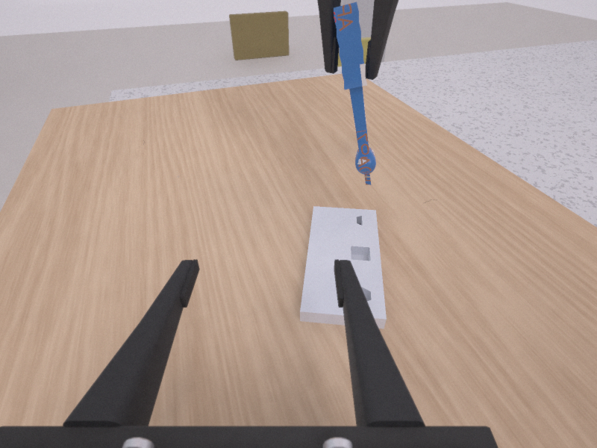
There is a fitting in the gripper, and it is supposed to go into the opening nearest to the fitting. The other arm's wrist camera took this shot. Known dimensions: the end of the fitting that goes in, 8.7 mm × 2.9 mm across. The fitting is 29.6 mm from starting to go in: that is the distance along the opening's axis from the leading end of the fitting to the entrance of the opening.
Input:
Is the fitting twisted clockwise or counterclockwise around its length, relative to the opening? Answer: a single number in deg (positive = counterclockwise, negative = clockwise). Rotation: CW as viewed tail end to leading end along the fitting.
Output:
-1
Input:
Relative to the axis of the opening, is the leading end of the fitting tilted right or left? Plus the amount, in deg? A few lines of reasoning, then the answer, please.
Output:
Leading end at (368, 182)
50 mm back along its center line: (355, 86)
If it were straight, that would be at (381, 90)
The difference has a component of 27.0 px left
At about 2.16 px/mm, that's 27.0 / 2.16 = 12.5 mm
Its tail end leans asin(12.5 / 50) = 14° that way, so its leading end points right
Answer: Right, 14°
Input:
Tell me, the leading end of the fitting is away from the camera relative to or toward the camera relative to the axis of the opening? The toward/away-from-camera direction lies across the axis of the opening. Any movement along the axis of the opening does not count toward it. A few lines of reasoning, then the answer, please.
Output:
Leading end at (368, 182), opening at (359, 220)
Gap along the axis ≈ 29.6 mm
Pushed straight in, it lands at (362, 223)
Its miss has a component of 3.1 px toward the camera
Scale that way ≈ 1.05 px/mm
Offset = 3.1 / 1.05 = 3.0 mm
Answer: Toward
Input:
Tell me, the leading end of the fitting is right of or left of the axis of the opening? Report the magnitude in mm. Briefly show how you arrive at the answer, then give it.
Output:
Leading end at (368, 182), opening at (359, 220)
Gap along the axis ≈ 29.6 mm
Pushed straight in, it lands at (362, 223)
Its miss has a component of 3.3 px right
Scale that way ≈ 1.67 px/mm
Offset = 3.3 / 1.67 = 2.0 mm
Answer: Right, 2.0 mm
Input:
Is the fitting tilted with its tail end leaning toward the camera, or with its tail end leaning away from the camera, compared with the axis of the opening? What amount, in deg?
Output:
Away, 11°
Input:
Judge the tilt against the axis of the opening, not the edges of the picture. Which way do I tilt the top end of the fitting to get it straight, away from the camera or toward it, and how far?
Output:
Toward the camera, 11 degrees
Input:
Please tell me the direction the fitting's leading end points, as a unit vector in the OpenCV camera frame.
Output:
[0.21, 0.88, 0.43]
